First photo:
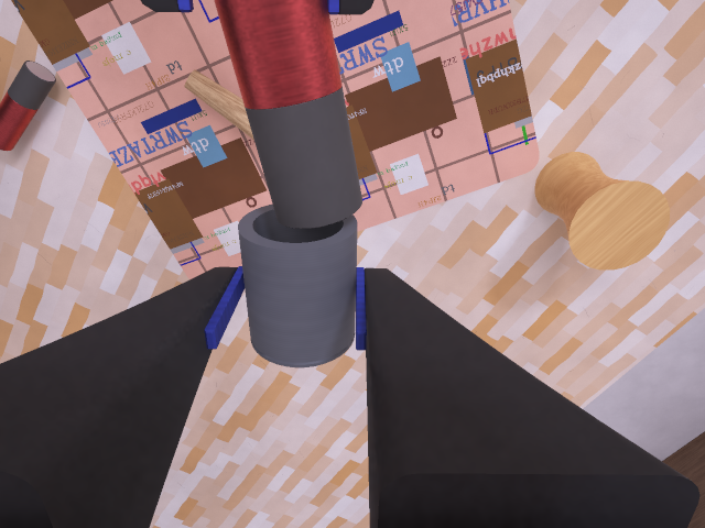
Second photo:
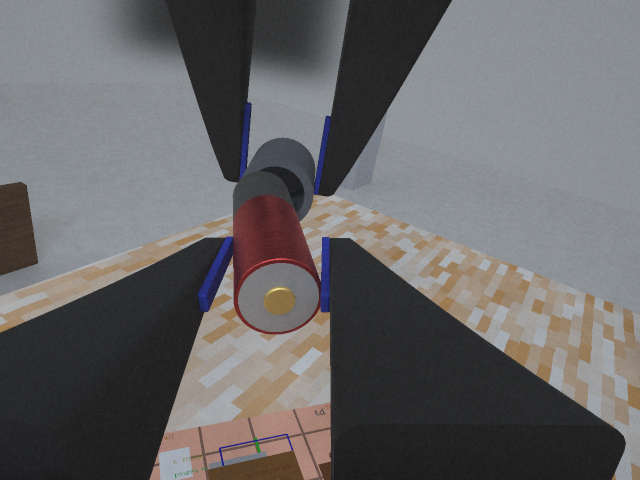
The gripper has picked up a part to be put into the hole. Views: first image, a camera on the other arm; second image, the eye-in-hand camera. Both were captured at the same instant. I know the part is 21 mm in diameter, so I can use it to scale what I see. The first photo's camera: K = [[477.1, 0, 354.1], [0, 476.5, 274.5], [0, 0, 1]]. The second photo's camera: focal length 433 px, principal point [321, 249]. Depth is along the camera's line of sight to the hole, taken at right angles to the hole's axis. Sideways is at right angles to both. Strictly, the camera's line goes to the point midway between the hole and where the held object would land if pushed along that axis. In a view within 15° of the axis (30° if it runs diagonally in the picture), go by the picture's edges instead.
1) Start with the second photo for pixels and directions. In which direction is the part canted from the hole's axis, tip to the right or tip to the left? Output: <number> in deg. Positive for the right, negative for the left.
-10
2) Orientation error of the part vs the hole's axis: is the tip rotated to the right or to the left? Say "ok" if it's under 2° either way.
Left
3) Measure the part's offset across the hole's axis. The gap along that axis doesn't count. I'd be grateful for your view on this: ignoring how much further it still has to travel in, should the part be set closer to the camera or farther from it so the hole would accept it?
closer
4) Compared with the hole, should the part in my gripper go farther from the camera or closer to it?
It should go closer to the camera.
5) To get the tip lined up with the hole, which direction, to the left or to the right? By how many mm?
5 mm right
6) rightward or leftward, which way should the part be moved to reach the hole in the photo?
rightward
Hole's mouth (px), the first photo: [298, 222]
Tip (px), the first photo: [319, 209]
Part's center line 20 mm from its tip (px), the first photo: [300, 126]
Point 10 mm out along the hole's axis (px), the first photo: [296, 183]
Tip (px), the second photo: [261, 198]
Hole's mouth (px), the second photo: [276, 194]
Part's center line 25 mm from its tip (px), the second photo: [265, 224]
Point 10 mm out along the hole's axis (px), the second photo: [273, 203]
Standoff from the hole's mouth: 3 mm
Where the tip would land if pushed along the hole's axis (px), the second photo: [262, 195]
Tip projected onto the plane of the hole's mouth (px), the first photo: [320, 221]
